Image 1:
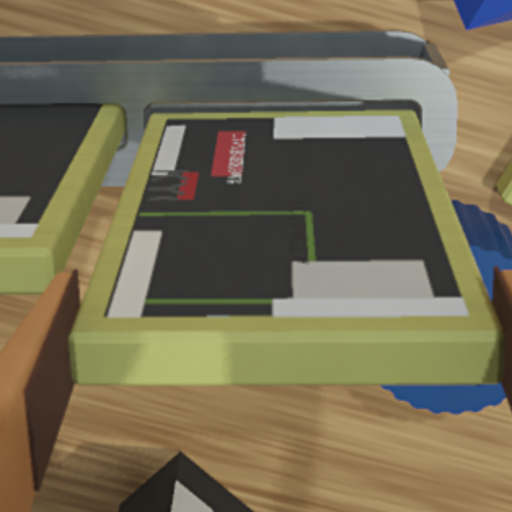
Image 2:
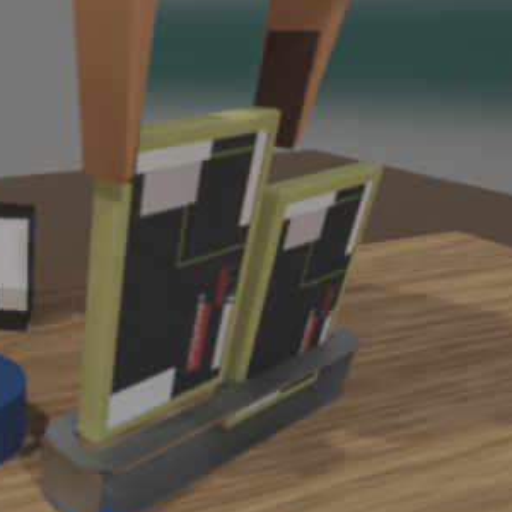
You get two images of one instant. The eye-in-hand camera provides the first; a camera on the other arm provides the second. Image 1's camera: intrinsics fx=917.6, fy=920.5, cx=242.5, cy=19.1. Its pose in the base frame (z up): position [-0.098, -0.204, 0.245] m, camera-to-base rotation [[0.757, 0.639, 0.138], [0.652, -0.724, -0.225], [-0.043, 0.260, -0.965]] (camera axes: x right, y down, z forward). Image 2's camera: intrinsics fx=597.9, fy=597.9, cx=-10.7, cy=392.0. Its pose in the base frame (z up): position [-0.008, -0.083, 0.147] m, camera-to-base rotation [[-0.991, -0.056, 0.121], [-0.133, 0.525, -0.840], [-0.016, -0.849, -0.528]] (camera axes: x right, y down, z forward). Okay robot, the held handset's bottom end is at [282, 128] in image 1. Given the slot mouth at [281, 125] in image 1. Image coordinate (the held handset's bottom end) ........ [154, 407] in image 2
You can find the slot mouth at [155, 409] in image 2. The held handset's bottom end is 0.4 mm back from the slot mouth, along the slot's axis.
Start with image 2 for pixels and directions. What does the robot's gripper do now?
It's lined up and straight, so guide it straight in.
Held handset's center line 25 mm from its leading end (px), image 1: [282, 169]
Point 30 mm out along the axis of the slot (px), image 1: [281, 175]
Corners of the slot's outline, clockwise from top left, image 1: [145, 105], [419, 101], [418, 145], [148, 148]
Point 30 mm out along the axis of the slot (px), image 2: [166, 334]
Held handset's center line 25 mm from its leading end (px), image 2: [163, 346]
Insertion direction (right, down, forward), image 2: [0.02, 0.85, 0.53]
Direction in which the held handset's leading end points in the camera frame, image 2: [0.02, 0.85, 0.53]
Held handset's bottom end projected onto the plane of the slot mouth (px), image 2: [153, 408]
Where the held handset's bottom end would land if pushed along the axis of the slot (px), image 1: [282, 127]

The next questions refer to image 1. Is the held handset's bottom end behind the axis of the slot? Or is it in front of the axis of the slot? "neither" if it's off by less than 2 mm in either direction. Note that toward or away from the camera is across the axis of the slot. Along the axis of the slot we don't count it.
neither

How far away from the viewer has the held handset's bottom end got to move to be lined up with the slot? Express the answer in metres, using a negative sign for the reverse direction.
-0.0006
